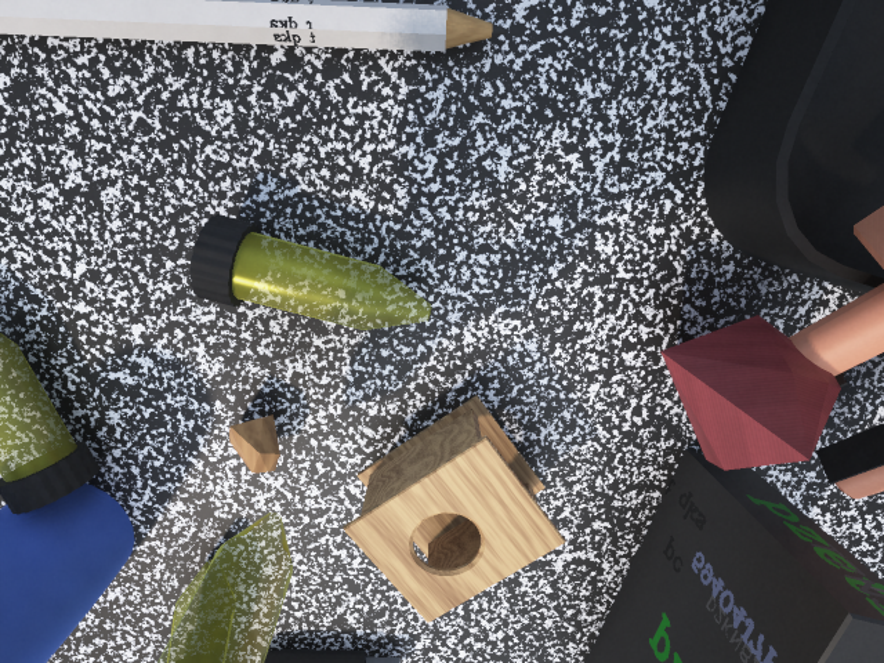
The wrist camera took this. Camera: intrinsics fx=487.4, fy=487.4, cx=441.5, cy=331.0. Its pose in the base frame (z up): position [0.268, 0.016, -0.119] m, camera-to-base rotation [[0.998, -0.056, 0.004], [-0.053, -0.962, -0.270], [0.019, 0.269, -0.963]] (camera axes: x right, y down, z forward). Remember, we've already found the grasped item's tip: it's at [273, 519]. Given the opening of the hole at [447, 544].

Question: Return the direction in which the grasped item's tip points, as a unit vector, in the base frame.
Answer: [-0.02, 0.05, -1.00]

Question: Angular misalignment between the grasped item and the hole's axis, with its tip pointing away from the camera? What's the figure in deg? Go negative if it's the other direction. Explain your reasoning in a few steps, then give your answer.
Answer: If it were straight, the grasped item would be seen about 40° from end-on
It's seen about 42° from end-on
Its rear end leans 42 - 40 = 2° away from the camera, so its tip points toward the camera
Answer: -2

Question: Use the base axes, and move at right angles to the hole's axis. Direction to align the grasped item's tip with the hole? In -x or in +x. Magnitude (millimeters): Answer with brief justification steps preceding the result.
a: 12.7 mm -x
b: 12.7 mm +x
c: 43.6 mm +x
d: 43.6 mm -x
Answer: Move right ≈ 45.5 mm, along [0.96, -0.27, 0.00]
Move away from the camera ≈ 0.2 mm, along [-0.27, -0.96, 0.00]
x: 45.5 × 0.96 + 0.2 × -0.27 = 43.6 mm
Answer: c

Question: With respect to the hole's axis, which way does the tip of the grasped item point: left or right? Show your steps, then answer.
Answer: Tip at [273, 519]
30 mm back along its center line: [229, 623]
If it were straight, that would be at [225, 617]
The difference has a component of 5.0 px right
At about 5.22 px/mm, that's 5.0 / 5.22 = 1.0 mm
Its rear end leans asin(1.0 / 30) = 2° that way, so its tip points left
Answer: left

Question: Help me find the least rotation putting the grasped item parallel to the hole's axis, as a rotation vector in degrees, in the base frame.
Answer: [-3, -1, 0]
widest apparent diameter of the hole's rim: 69 px
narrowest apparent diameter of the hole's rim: 58 px
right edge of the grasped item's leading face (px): [282, 520]
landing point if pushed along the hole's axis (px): [275, 514]
